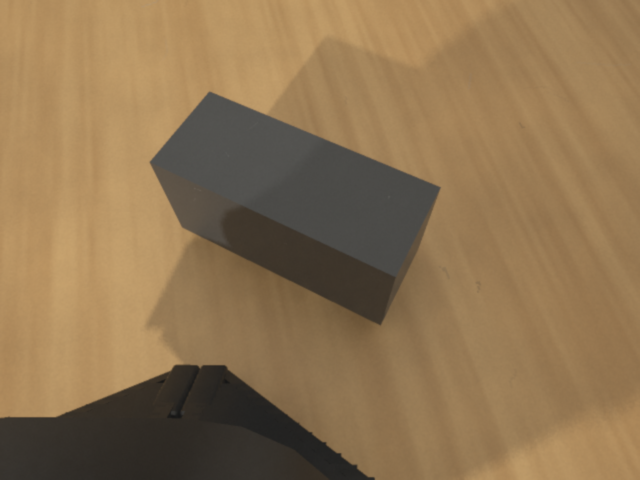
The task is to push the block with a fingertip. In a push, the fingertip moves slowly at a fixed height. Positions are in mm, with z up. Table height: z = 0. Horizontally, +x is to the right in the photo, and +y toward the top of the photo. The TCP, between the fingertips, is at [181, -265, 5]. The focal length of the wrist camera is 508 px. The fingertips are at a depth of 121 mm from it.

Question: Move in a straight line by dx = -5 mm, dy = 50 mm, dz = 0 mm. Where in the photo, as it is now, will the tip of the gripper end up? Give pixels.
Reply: [203, 203]

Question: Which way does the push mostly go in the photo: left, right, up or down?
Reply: up

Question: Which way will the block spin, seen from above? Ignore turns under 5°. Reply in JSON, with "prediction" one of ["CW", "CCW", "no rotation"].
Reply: {"prediction": "CW"}

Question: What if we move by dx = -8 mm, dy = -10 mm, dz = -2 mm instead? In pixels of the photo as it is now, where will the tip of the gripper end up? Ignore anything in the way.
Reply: [162, 427]
